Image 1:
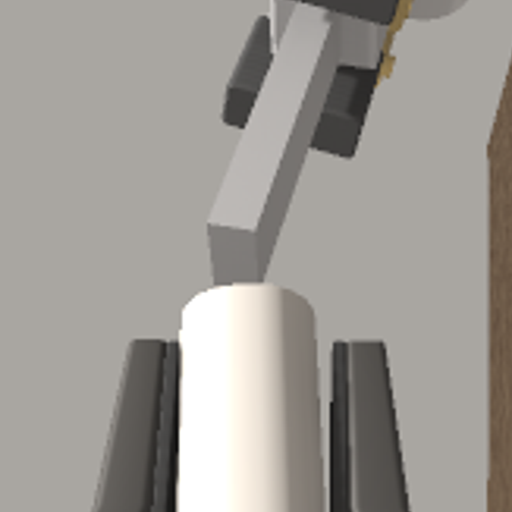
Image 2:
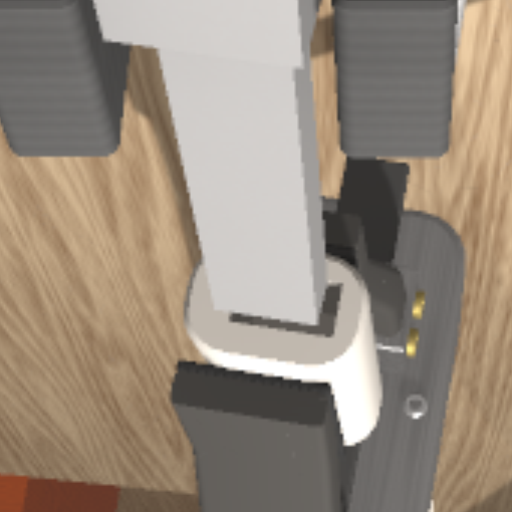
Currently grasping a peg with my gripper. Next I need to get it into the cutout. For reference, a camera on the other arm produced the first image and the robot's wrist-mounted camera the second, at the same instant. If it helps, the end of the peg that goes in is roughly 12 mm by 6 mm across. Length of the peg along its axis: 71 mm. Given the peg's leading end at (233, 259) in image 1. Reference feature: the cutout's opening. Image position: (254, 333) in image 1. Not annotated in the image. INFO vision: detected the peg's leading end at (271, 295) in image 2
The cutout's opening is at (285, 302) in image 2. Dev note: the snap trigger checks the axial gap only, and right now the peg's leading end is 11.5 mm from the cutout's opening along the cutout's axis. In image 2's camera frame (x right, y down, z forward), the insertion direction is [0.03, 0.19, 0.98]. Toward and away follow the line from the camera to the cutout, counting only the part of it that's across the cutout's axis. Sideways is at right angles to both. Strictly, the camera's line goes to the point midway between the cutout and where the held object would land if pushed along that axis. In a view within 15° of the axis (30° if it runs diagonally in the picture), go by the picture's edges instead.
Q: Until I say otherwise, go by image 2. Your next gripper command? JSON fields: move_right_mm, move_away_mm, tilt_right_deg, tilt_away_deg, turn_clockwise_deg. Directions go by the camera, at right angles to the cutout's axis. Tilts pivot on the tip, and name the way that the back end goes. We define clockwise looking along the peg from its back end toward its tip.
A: {"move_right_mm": 1.3, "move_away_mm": 2.1, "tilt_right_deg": -7, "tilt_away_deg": -14, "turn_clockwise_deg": 0}
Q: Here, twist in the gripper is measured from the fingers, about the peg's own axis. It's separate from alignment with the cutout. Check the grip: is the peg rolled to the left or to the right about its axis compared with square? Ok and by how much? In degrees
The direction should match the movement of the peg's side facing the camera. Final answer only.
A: left, 10°
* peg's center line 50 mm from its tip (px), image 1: (322, 21)
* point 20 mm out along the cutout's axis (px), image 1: (253, 207)
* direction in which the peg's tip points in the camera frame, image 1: [-0.23, 0.83, -0.51]
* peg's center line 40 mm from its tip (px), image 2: (237, 60)
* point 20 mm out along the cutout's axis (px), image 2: (267, 252)
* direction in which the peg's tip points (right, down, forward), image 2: [0.00, 0.45, 0.90]
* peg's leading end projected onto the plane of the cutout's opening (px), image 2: (281, 321)
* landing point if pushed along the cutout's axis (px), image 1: (233, 334)
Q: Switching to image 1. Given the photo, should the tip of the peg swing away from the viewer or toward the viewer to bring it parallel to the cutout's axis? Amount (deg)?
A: away, 1°
